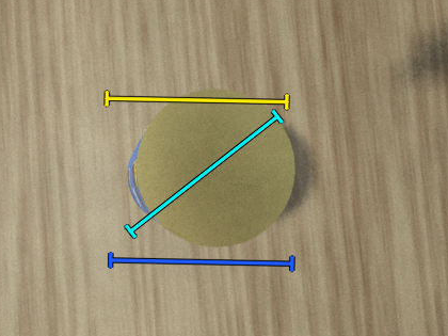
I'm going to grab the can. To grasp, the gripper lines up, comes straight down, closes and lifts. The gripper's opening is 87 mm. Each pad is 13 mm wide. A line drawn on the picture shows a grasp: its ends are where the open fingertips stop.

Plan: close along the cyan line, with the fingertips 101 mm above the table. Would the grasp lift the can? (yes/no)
yes
